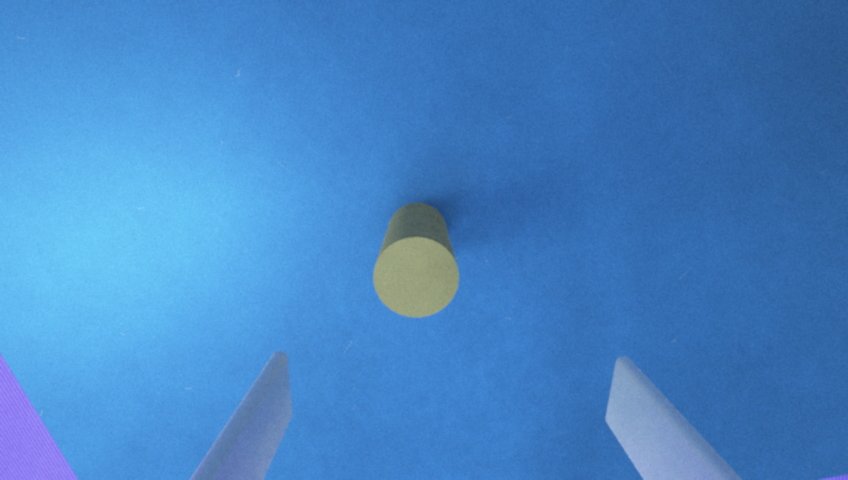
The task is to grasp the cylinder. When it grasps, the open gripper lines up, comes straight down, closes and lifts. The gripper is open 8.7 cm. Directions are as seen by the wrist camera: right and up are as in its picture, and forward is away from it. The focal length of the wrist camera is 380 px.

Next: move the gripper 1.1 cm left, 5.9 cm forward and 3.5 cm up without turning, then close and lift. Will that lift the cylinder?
Yes.

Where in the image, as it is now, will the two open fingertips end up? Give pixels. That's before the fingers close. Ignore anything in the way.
[313, 249] and [517, 253]

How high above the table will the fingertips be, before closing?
6.9 cm
